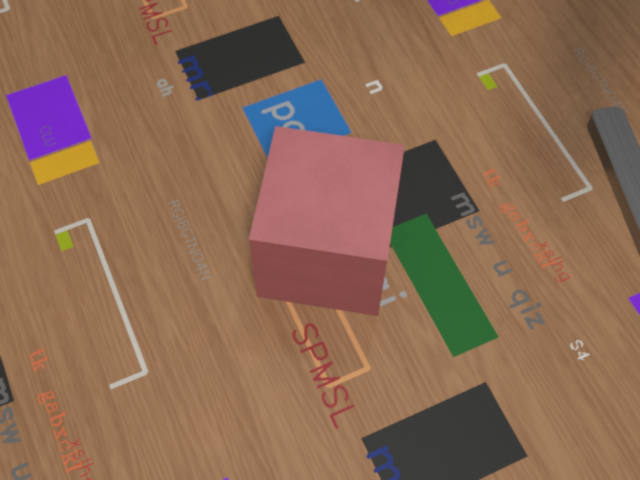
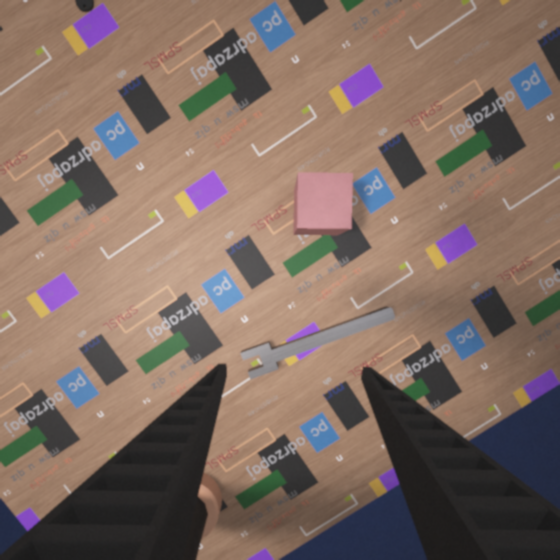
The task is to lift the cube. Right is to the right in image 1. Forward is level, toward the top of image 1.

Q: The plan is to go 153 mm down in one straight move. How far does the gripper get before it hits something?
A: All the way
